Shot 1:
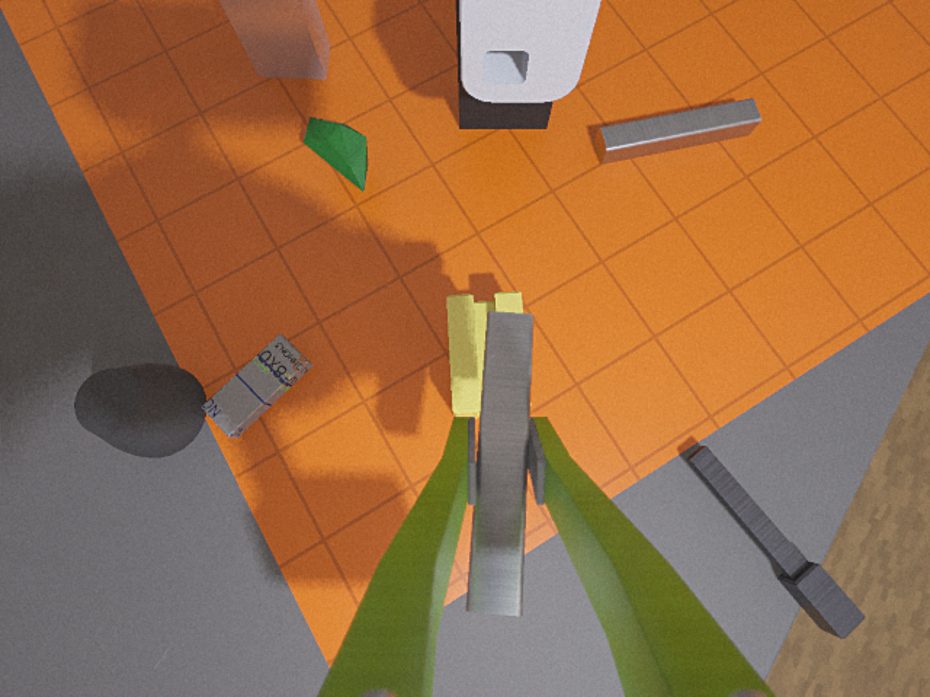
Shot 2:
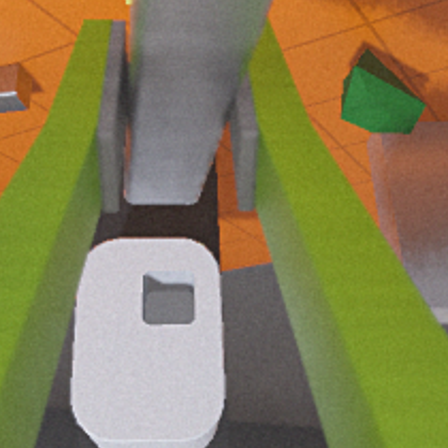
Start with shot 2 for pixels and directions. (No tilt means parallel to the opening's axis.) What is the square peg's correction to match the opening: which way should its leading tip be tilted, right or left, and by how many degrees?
Right, 4 degrees
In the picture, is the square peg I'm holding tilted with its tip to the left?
Yes
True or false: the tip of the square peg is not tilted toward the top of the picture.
False
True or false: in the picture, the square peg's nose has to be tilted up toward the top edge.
False
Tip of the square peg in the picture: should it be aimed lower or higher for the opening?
lower
